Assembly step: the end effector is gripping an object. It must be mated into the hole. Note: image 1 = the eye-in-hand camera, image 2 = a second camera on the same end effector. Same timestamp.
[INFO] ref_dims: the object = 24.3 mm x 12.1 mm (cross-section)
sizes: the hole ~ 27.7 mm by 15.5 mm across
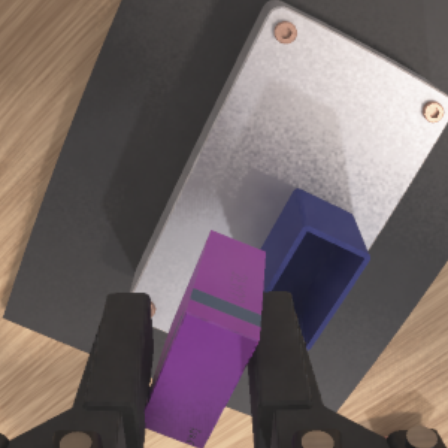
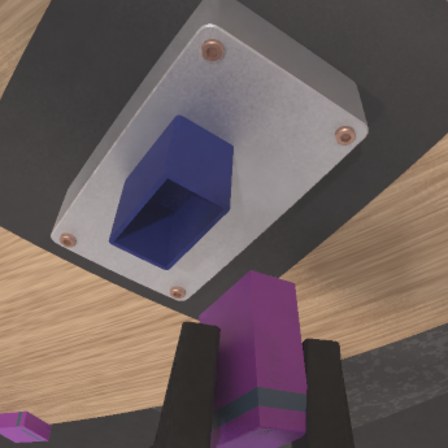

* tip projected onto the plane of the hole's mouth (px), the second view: (245, 259)
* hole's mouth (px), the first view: (307, 291)

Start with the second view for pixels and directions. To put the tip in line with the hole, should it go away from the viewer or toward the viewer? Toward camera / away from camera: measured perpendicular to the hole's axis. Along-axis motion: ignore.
toward
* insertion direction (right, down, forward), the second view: [-0.03, -0.55, 0.84]
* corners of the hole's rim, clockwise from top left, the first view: (307, 231), (364, 258), (306, 346), (251, 323)

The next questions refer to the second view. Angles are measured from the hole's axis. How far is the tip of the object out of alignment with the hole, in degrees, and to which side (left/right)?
4 degrees, left

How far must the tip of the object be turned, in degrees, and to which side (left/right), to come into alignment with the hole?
4 degrees, right

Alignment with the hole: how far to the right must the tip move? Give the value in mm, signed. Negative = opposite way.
-20.5

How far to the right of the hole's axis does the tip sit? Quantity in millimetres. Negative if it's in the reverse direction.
20.5
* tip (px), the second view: (245, 299)

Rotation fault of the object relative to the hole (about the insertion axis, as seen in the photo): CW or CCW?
CCW

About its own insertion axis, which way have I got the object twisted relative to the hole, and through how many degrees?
Counterclockwise, through 4 degrees.
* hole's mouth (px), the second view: (166, 226)
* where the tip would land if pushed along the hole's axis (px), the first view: (218, 260)
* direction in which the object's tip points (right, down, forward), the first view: [0.13, -0.42, 0.90]

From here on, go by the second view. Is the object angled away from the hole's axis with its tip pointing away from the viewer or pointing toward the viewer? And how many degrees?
toward, 5°
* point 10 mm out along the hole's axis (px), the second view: (161, 257)

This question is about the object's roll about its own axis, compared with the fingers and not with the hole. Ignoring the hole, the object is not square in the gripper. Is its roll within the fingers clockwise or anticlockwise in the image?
Clockwise

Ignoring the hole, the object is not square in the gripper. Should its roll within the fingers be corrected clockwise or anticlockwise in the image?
Anticlockwise
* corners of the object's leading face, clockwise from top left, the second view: (199, 314), (250, 269), (294, 282), (240, 325)
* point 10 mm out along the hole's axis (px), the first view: (311, 314)
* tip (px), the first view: (216, 289)

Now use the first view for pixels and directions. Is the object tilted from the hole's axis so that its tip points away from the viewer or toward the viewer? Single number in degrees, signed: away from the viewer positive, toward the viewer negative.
5

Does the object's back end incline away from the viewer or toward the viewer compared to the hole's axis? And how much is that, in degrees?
toward, 5°
